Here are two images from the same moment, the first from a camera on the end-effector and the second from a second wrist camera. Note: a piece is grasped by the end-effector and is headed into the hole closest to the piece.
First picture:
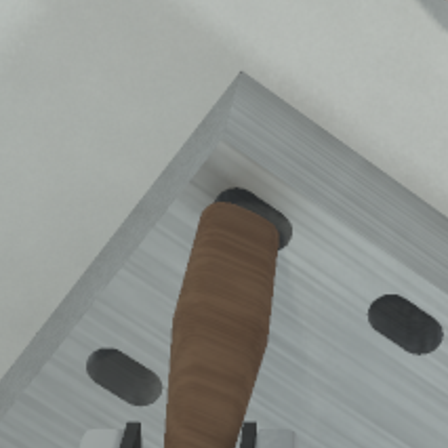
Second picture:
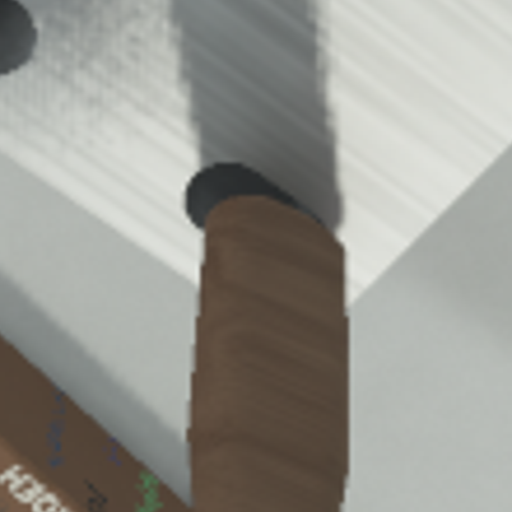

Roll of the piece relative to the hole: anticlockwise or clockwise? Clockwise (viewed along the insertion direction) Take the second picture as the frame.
anticlockwise
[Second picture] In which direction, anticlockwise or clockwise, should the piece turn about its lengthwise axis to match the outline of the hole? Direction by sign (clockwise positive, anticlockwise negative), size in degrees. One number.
12
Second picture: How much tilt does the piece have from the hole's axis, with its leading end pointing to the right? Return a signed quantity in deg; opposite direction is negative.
0
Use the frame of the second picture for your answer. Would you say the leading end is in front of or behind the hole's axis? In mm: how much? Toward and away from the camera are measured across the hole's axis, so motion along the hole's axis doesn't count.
0.2 mm behind
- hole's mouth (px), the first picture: [252, 220]
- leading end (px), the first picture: [241, 219]
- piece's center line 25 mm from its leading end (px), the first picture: [228, 288]
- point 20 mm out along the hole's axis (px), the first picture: [243, 274]
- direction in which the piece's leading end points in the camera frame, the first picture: [0.00, -0.32, 0.95]
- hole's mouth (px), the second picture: [256, 220]
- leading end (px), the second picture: [277, 224]
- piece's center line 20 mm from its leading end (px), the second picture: [272, 337]
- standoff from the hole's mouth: 0.2 mm
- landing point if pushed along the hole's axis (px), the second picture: [277, 223]
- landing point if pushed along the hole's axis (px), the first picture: [241, 219]
